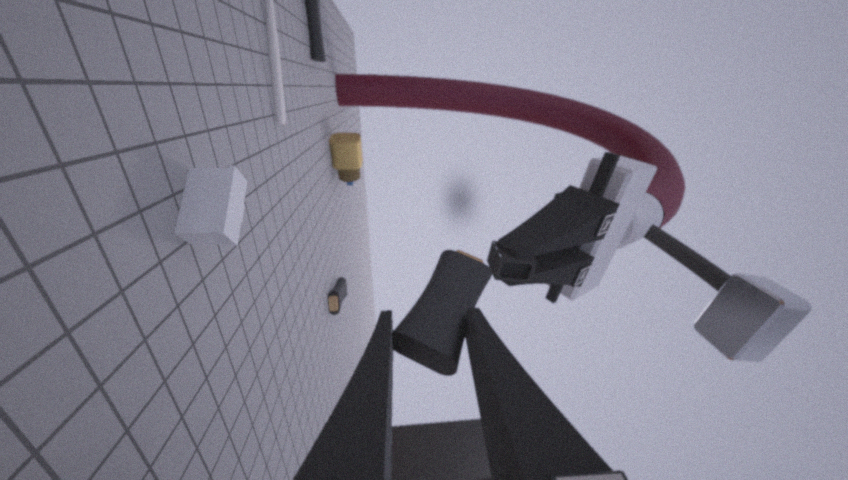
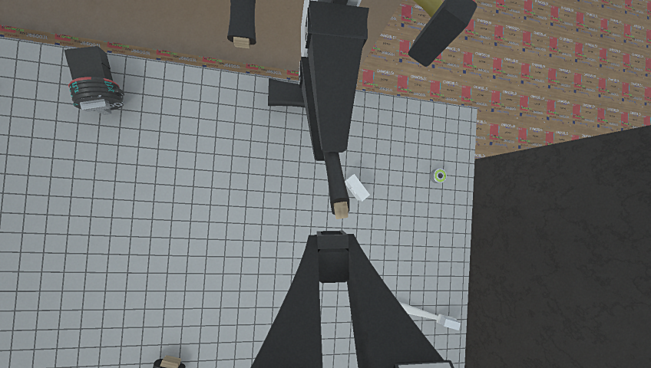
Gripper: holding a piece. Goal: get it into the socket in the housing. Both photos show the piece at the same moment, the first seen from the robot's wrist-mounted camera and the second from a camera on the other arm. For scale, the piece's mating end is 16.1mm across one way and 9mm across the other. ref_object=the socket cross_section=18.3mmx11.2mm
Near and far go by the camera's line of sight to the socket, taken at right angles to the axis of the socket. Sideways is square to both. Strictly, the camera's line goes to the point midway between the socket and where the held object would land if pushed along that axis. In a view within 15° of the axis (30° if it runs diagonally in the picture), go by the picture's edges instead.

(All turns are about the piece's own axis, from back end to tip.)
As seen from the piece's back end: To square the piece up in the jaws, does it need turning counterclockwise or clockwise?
Counterclockwise
